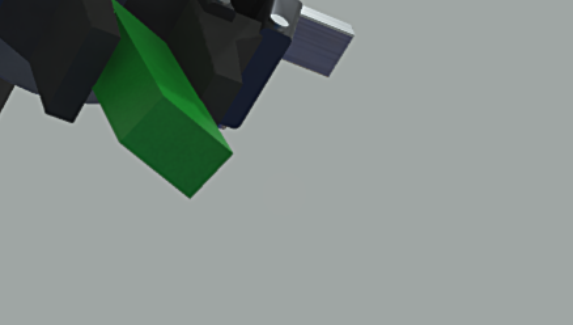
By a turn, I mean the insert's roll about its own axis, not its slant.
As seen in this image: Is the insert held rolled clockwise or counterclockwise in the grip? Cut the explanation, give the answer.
Clockwise
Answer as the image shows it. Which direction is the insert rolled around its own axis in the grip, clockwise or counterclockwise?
Clockwise
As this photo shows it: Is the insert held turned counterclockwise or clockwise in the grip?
Clockwise
